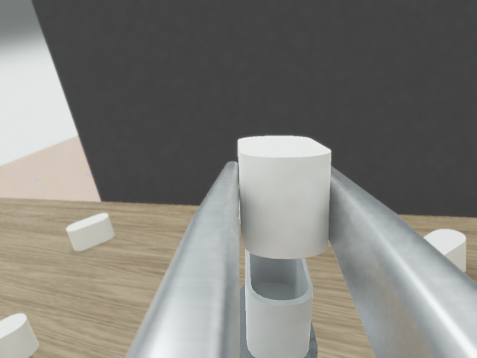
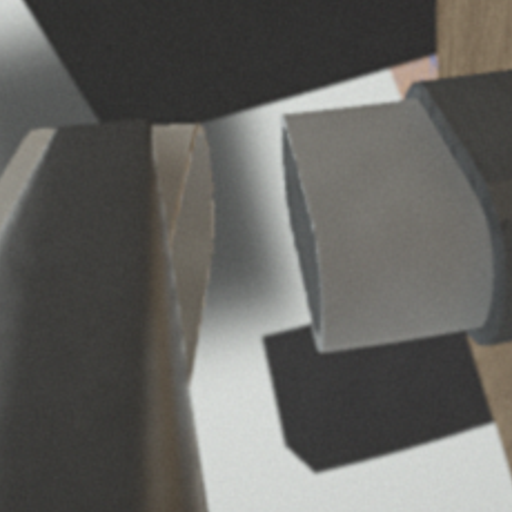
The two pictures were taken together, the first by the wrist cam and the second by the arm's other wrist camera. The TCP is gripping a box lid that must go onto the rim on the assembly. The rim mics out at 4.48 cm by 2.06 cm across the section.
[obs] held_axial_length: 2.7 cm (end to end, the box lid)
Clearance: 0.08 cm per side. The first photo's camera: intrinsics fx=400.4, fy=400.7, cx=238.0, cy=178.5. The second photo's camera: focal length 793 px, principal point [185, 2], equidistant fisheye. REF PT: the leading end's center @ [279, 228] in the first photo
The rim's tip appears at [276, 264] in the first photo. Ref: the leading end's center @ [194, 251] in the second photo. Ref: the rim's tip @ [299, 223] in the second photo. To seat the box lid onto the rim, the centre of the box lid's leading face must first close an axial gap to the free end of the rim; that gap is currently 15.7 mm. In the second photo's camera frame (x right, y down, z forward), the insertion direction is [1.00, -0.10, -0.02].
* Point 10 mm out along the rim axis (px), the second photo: [232, 230]
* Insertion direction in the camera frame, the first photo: [0.00, 0.94, 0.35]
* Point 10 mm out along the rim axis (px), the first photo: [277, 238]

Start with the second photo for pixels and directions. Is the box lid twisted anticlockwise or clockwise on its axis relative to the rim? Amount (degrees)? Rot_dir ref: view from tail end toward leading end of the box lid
Anticlockwise, 1 degree

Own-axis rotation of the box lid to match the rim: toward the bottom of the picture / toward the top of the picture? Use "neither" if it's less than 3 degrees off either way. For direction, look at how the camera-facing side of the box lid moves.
neither

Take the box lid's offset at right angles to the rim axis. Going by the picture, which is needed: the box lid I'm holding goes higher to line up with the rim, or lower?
higher
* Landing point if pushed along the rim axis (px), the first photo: [277, 270]
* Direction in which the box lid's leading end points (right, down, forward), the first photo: [0.02, 0.98, 0.21]
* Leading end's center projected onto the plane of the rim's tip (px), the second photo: [303, 239]
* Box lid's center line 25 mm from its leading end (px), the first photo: [279, 151]

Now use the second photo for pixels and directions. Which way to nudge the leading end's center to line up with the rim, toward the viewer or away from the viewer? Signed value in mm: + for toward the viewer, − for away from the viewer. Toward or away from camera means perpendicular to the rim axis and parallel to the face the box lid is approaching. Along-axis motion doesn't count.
-3.2

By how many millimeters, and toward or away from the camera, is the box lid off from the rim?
3.2 mm toward the camera.

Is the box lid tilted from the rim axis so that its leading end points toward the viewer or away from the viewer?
Toward

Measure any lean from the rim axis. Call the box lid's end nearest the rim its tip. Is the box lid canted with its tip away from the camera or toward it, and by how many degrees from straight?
Tip toward the camera, 7°

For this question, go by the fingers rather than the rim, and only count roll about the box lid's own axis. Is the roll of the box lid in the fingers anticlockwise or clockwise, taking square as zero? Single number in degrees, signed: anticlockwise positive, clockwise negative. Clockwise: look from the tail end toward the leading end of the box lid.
+1
